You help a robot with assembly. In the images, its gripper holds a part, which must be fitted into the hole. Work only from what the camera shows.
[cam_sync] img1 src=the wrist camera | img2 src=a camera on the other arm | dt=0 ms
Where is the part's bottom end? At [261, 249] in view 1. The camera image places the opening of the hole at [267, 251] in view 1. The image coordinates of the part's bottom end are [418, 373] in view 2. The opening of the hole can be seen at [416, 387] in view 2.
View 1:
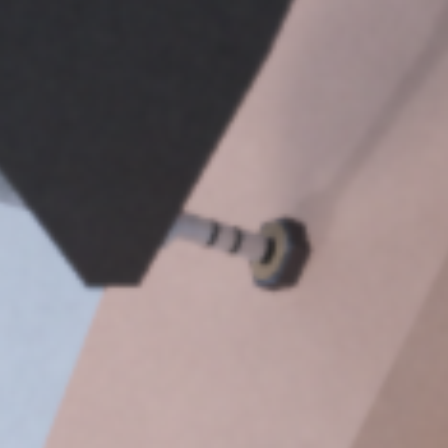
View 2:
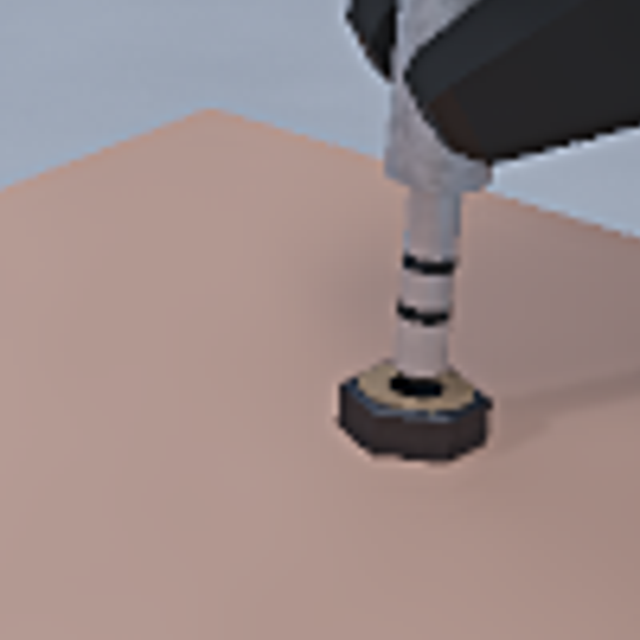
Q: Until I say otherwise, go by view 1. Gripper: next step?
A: It's lined up and straight, so push it straight in.

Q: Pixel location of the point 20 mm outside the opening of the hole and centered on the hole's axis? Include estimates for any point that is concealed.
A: [132, 210]

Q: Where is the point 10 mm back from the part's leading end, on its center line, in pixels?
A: [196, 229]

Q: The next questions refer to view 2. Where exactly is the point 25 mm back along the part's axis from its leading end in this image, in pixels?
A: [453, 13]

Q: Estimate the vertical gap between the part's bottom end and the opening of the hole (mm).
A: 1 mm

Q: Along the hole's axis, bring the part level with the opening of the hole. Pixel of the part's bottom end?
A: [417, 387]

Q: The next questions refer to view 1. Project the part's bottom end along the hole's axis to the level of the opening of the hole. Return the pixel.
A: [267, 250]
